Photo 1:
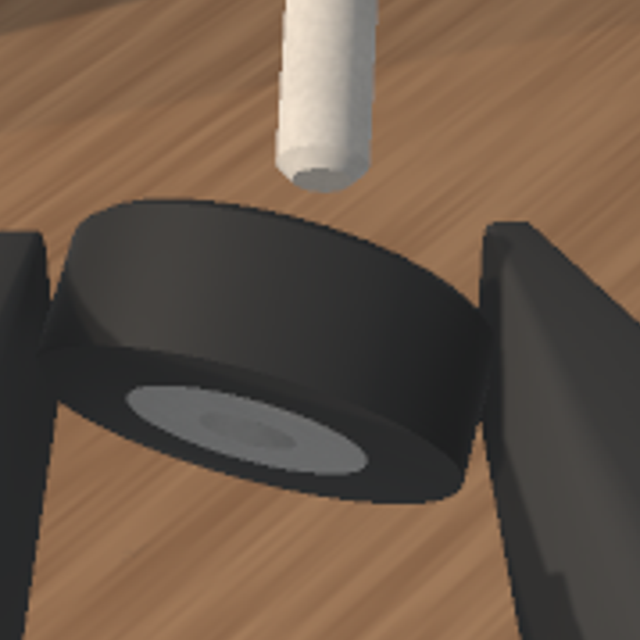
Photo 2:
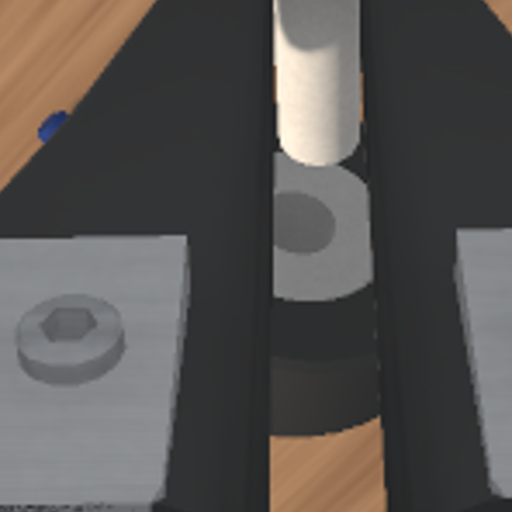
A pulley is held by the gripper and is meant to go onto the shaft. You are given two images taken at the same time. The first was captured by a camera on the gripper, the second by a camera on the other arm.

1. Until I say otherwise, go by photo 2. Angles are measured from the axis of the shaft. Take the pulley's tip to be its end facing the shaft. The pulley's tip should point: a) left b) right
a

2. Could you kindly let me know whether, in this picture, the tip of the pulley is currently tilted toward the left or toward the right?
The tip is tilted toward the right.

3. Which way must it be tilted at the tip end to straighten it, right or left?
left

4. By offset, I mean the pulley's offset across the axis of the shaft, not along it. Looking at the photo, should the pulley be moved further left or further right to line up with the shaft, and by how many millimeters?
Further right, 2.4 mm

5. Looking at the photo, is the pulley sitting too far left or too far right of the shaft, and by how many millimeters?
Too far left, 2.4 mm

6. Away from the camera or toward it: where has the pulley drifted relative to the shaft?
Toward it

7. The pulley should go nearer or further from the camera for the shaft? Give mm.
Further, 1.0 mm.
